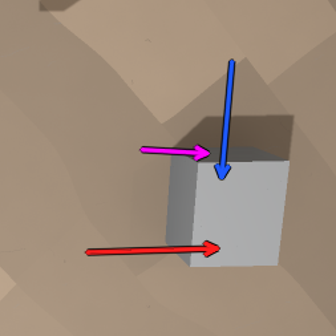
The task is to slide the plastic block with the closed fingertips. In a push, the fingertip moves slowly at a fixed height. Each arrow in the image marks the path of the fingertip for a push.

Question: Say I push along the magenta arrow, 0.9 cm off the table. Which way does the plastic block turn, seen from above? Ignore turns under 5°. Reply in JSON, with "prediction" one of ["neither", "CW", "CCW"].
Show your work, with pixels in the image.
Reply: The push goes from (142, 149) to (206, 153).
In the image, it goes mostly right.
The center of mass is at (222, 204). Projected to the push's height, it's at (214, 199).
The push's line passes above the center of mass.
Pushing right, above the center of mass, turns it clockwise.
Answer: {"prediction": "CW"}
